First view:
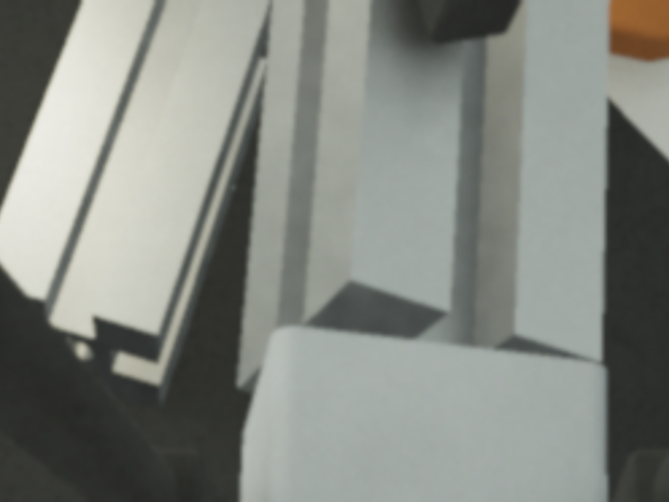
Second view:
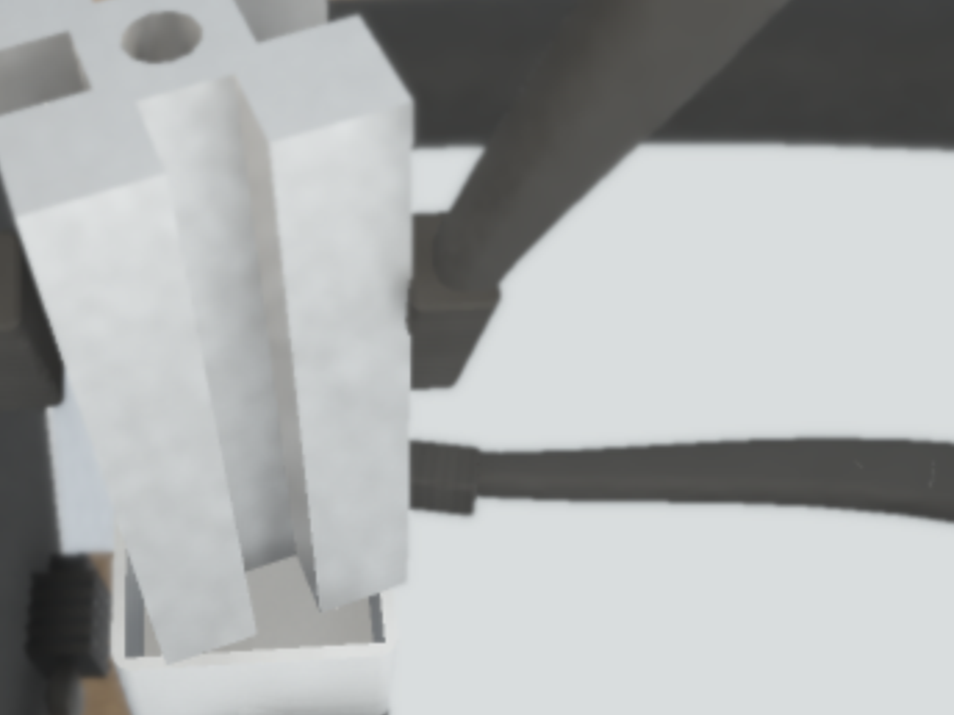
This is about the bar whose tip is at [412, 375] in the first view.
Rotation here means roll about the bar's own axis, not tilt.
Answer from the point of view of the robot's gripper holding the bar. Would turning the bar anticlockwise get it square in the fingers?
No

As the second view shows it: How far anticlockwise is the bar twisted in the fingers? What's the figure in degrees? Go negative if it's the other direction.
16

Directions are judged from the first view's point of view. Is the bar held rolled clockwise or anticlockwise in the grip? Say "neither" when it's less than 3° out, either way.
Clockwise

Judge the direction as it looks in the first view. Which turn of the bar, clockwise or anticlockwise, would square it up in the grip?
Anticlockwise
